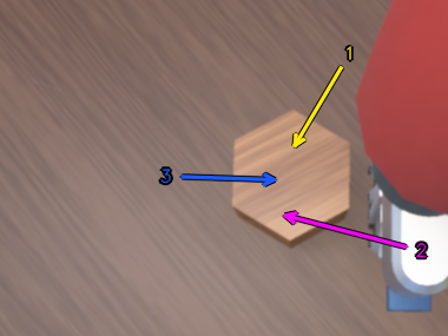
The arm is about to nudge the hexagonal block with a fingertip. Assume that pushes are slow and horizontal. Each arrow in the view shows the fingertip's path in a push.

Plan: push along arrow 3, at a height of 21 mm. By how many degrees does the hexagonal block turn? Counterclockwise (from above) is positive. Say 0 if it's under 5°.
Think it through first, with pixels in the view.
The push goes from [182, 176] to [274, 179].
In the view, it goes mostly right.
The center of mass is at [291, 181].
The push's line passes through the center of mass.
Pushing right, through the center of mass, slides it with almost no turn.
Answer: 0
